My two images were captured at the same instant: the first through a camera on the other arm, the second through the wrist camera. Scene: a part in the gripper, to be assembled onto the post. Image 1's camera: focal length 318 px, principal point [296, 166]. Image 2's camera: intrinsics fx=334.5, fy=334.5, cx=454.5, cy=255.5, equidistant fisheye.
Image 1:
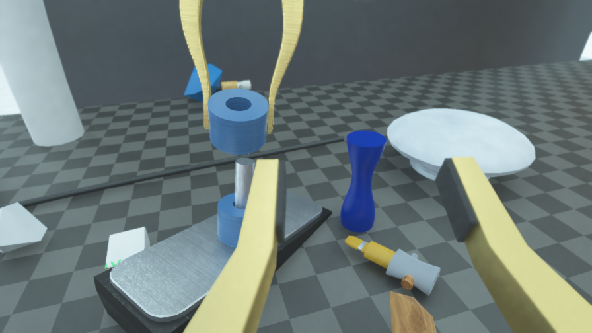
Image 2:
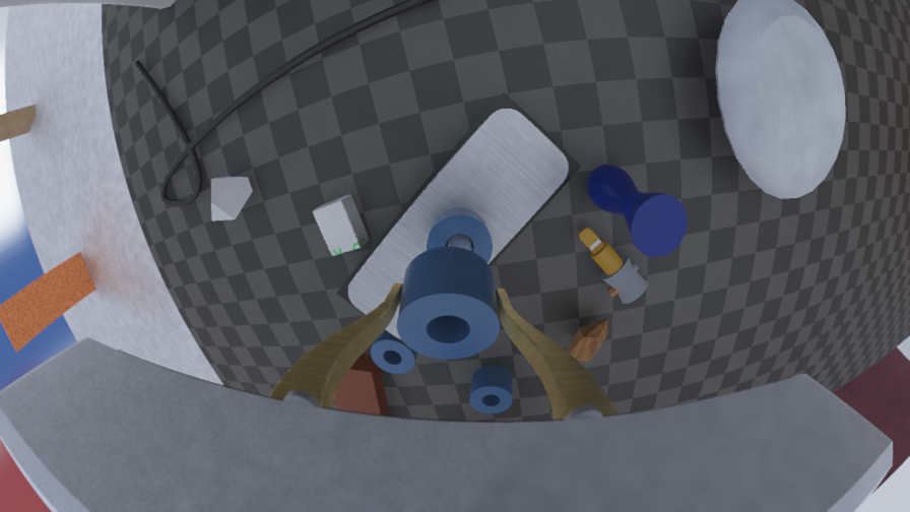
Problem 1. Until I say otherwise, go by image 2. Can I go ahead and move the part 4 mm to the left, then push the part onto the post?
Not yet. That move goes the wrong way. Swing the part's tail end 21 deg toward the viewer, pivoting on its leading end. Shift the part 4 mm to the right. Then guide it straight on.
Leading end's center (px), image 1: [238, 136]
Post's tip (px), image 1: [245, 161]
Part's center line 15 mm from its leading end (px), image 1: [238, 114]
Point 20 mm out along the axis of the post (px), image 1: [246, 127]
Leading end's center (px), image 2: [448, 281]
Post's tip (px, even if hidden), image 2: [460, 267]
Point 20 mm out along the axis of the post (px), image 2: [461, 287]
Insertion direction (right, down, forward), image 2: [0.00, -0.30, 0.95]
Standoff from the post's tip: 14 mm
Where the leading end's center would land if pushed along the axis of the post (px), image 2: [449, 267]
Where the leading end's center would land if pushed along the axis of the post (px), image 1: [237, 161]
